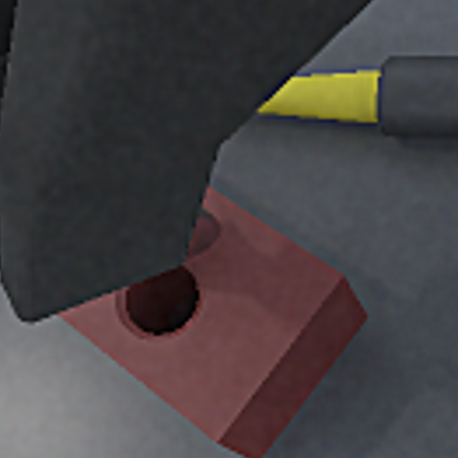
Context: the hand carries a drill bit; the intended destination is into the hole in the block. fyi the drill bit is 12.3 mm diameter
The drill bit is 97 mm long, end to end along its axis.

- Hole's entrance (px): (158, 295)
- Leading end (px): (188, 242)
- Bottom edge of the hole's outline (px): (159, 332)
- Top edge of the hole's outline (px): (158, 258)
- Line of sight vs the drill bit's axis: 21.8°
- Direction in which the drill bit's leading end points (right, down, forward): [0.39, 0.18, 0.90]
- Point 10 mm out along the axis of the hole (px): (138, 278)
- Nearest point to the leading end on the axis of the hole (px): (157, 294)
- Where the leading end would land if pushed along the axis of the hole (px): (189, 243)

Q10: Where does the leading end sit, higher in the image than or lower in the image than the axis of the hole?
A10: Higher

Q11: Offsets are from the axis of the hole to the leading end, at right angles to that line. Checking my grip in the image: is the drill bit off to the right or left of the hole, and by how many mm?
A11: Right, 6 mm
